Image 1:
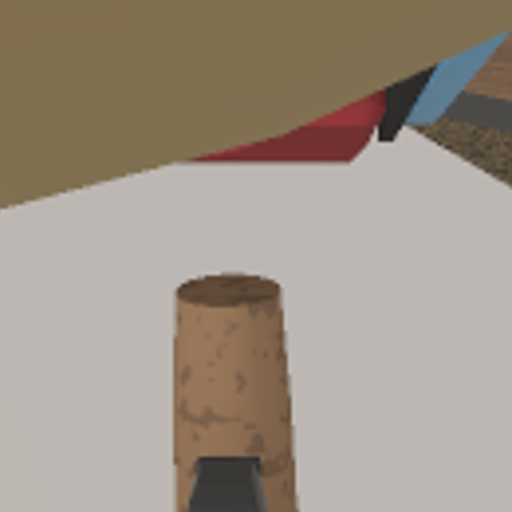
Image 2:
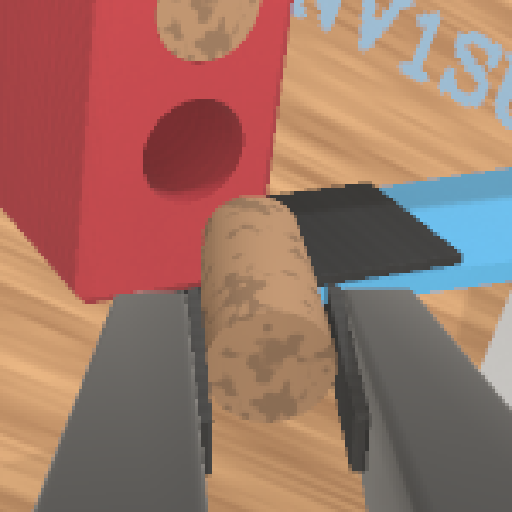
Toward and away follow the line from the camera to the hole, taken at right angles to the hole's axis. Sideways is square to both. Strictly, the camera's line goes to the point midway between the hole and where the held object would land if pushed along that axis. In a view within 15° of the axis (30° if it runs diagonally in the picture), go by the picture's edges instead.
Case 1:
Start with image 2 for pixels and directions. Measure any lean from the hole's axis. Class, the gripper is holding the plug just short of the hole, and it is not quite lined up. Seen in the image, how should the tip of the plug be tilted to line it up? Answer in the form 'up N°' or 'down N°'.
down 18°

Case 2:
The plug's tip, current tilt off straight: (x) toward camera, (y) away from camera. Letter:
y

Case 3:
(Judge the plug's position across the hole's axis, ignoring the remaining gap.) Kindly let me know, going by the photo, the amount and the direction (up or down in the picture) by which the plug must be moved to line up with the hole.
Up, 2.9 mm

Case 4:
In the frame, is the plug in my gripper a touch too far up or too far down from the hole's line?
down

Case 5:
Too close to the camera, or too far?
Too far.
